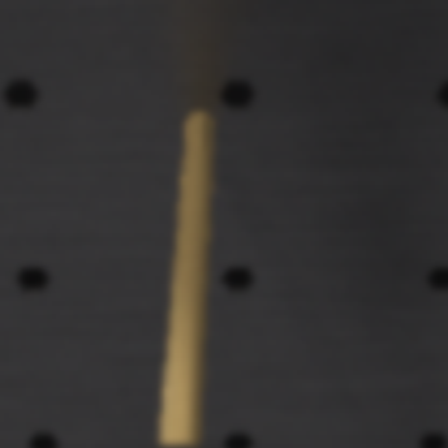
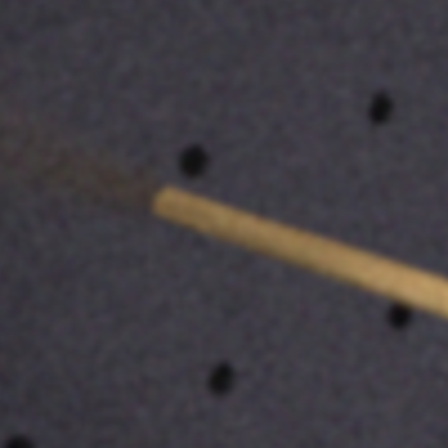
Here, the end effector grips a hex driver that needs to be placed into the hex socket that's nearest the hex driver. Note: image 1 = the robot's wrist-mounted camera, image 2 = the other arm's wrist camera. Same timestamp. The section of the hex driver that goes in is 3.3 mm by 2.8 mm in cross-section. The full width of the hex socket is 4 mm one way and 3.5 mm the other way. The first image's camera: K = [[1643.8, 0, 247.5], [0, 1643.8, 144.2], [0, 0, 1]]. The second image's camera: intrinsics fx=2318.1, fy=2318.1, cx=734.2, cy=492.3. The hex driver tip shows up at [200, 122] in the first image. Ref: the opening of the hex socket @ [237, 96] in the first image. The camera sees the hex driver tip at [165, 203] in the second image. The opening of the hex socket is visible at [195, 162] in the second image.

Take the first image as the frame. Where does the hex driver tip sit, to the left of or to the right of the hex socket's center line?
left
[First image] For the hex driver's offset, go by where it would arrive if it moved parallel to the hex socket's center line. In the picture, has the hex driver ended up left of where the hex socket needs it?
Yes
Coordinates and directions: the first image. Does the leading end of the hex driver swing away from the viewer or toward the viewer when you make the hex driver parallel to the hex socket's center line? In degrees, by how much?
0.0°
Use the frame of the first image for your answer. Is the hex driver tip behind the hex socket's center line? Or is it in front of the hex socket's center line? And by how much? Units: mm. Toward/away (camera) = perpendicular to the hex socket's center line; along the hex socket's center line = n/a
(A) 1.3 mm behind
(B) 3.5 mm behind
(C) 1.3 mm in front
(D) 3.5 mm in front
B
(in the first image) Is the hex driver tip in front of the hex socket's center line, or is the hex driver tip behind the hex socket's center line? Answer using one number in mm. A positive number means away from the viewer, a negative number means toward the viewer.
3.5
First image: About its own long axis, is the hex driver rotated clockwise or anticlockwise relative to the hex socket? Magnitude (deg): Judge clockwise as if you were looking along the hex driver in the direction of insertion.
Can't tell exactly from this view: somewhere between 8.0° clockwise and 27.0° anticlockwise. I'd look again from closer, or from another side.
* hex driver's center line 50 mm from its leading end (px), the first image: [185, 361]
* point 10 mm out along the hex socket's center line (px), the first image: [237, 133]
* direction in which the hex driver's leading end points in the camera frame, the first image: [0.00, -0.43, 0.90]
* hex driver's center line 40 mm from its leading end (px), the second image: [421, 290]
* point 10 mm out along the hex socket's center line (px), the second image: [254, 181]
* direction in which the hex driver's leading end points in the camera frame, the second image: [-0.73, -0.28, 0.62]
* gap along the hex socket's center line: 0.2 mm
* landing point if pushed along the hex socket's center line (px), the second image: [165, 203]
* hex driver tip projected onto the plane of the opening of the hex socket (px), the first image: [200, 122]
